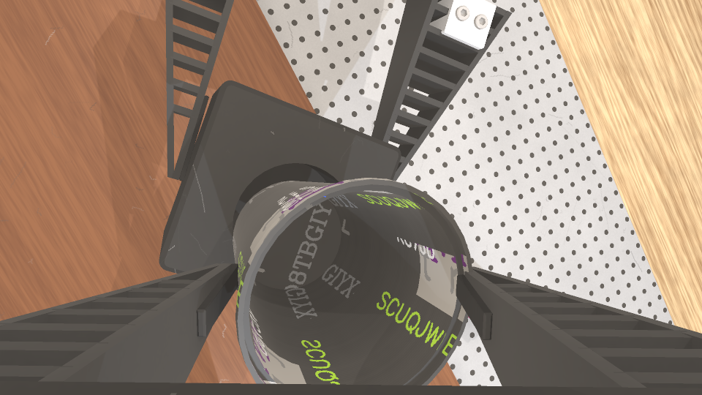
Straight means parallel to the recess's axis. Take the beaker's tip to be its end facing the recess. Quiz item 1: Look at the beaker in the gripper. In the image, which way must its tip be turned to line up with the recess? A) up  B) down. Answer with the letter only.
B

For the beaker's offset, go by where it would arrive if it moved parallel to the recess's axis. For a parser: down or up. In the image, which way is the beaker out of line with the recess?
down

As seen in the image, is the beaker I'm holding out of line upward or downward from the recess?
downward

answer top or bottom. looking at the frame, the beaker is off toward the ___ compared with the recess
bottom

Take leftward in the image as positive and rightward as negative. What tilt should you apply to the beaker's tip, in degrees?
-5°

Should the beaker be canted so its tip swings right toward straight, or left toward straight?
Right

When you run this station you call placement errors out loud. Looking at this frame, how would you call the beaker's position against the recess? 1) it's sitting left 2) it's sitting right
1

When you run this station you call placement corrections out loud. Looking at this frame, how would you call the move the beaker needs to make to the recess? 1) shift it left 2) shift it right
2

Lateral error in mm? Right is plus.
-3.5 mm
